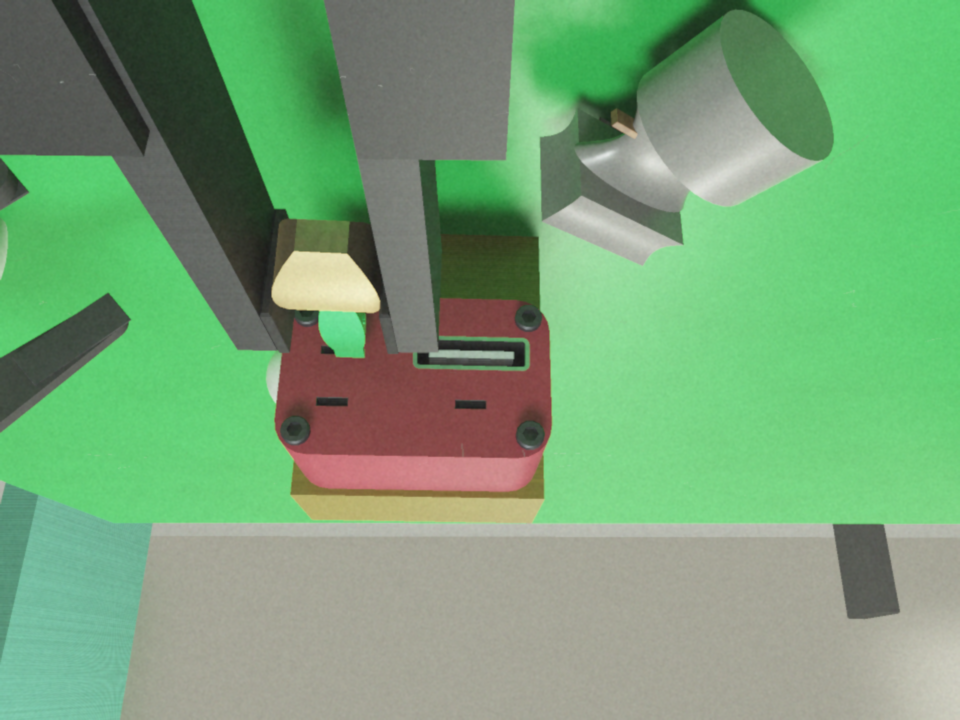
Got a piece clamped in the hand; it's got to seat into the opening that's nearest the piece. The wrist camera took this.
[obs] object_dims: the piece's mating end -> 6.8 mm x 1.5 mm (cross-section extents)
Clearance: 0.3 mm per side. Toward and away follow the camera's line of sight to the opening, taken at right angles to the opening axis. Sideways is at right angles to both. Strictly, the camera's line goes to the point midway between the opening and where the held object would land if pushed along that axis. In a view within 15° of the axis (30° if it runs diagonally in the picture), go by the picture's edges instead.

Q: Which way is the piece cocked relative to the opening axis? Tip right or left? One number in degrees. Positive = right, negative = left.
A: -1
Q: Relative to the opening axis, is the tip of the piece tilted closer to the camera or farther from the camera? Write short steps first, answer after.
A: If it were straight, the piece would be seen about 24° from end-on
It's seen about 19° from end-on
Its rear end leans 24 - 19 = 5° closer to the camera, so its tip points farther from the camera
=> farther
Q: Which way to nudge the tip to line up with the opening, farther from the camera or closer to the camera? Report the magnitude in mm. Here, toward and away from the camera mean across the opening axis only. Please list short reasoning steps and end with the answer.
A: Tip at [350, 354], opening at [336, 350]
Gap along the axis ≈ 2.5 mm
Pushed straight in, it lands at [351, 358]
Its miss has a component of 12.5 px closer to the camera
Scale that way ≈ 3.72 px/mm
Offset = 12.5 / 3.72 = 3.4 mm
=> farther, 3.4 mm
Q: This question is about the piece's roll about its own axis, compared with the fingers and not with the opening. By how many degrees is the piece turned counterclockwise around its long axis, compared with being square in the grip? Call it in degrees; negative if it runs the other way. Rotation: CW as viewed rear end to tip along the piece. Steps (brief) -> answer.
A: Across its tip, its midline runs from [336, 353] to [364, 354]
Square in the fingers, that would run from [336, 353] to [364, 354]
So it's rolled about 0°
=> 0
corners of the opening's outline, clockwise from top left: [321, 345], [351, 346], [351, 354], [321, 353]
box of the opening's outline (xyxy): [321, 345, 351, 354]
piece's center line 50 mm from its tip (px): [329, 266]
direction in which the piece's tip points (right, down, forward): [-0.08, 0.32, 0.95]
